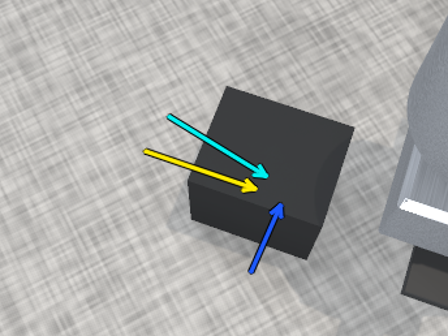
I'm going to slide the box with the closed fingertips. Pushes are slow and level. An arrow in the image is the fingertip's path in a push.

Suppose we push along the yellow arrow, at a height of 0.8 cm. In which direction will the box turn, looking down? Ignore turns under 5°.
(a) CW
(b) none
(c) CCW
b

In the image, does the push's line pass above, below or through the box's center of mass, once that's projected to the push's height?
Through it

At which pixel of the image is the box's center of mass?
(268, 176)

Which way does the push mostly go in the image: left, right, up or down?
right

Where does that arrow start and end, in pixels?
From (145, 151) to (254, 188)
